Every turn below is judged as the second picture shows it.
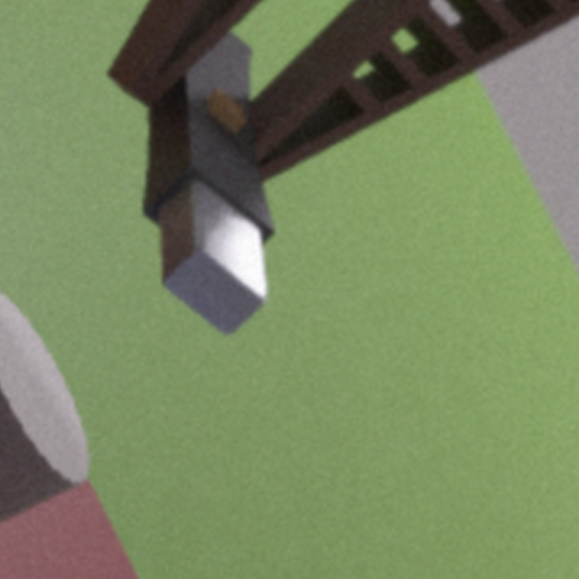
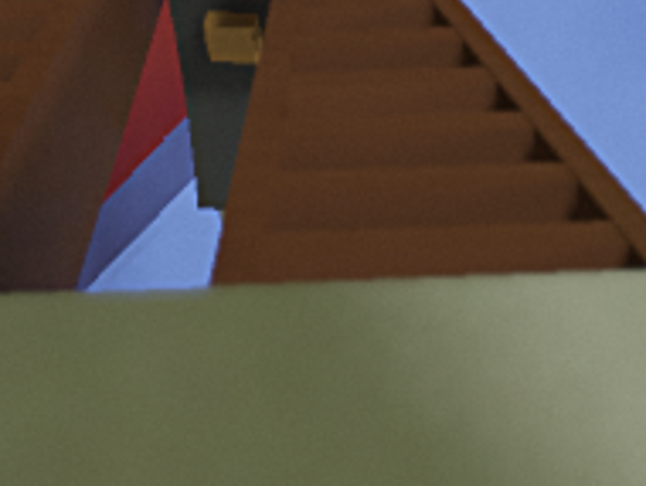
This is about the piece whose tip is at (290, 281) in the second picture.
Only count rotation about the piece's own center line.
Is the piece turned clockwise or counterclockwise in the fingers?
clockwise
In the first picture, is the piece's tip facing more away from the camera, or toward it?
toward
